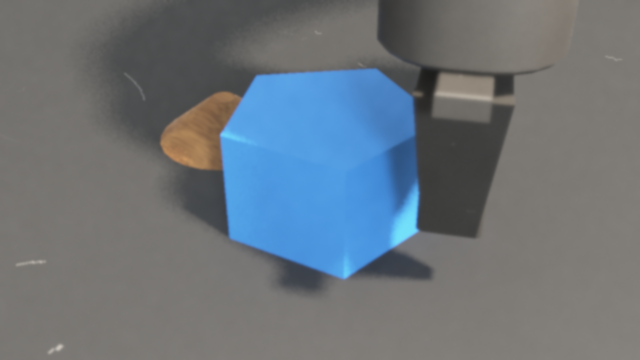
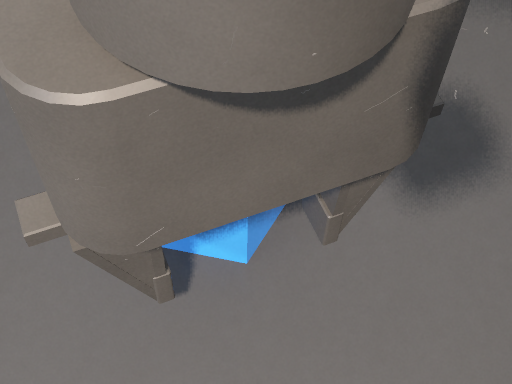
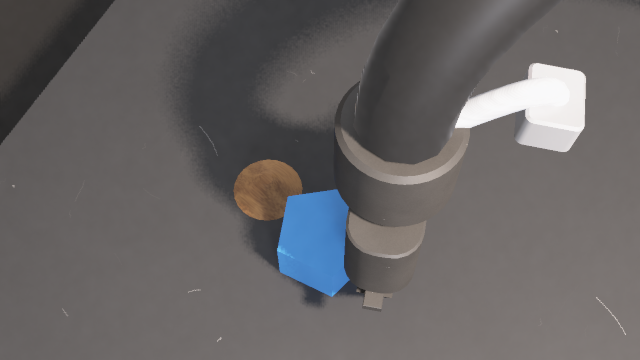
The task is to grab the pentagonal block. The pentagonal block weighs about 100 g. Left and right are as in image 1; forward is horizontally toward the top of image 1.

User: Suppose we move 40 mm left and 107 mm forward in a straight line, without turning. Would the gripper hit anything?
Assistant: Yes
